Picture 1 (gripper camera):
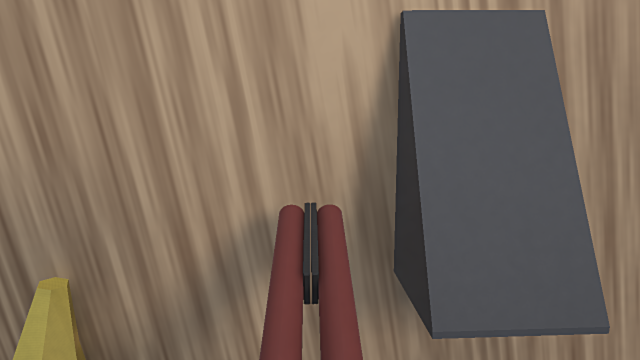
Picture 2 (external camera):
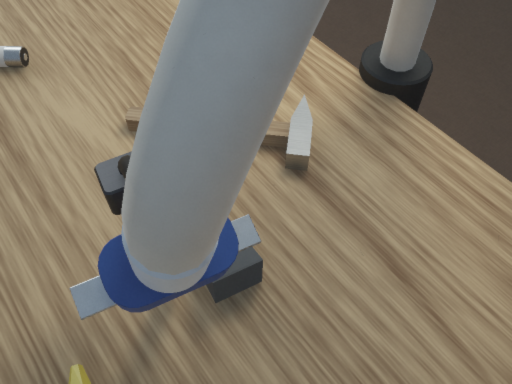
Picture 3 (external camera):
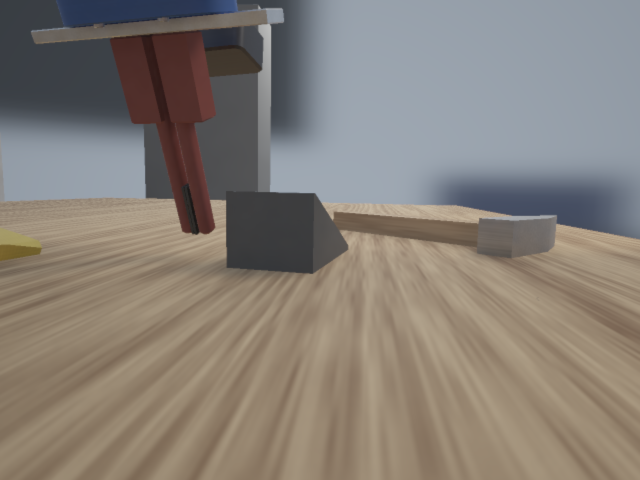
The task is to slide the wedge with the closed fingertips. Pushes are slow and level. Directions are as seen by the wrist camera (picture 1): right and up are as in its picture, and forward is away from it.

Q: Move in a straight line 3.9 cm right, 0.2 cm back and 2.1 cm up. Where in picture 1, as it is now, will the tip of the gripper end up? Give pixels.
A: [435, 148]

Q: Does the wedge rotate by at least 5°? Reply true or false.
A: true
